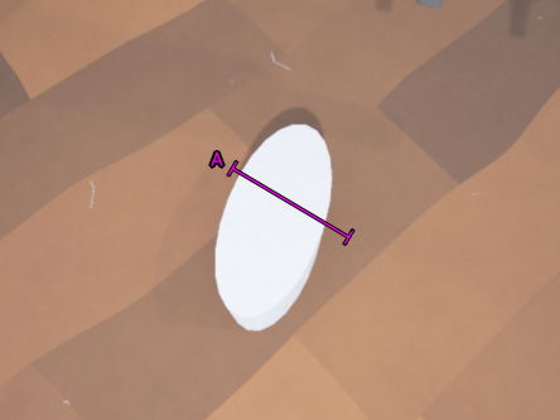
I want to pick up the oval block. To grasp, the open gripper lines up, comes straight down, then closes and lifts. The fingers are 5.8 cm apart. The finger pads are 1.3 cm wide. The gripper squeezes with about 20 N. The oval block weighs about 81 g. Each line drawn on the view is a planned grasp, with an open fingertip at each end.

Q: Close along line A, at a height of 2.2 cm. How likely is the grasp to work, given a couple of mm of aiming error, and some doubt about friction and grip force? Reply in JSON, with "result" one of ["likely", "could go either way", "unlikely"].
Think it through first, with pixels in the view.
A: Open fingertips: (232, 168) and (348, 237)
Way in: clear.
The fingers overlap it by 1.6 cm from their tips.
Width at the pads: 3.8 cm
Once gripped, the pads press on it about 10° from head-on.
Weight: about 81 g
Center of mass: (276, 230), 1.3 cm horizontally from the middle of where it's gripped
The pads can hold that.
Answer: {"result": "likely"}
